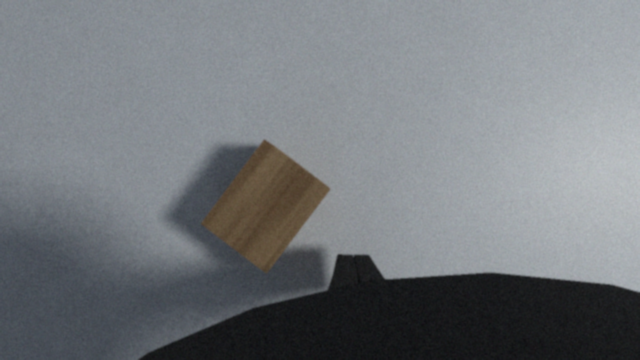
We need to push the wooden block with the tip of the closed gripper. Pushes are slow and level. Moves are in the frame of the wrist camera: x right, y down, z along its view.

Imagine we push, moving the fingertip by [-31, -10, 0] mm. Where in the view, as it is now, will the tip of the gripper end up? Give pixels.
[263, 249]

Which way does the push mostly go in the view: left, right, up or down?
left

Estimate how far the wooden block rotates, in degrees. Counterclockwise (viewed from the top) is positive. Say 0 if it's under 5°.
-34

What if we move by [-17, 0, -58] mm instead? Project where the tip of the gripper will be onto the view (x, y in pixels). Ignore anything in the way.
[293, 354]

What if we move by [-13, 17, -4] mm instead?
[314, 330]

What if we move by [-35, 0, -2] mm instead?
[251, 279]
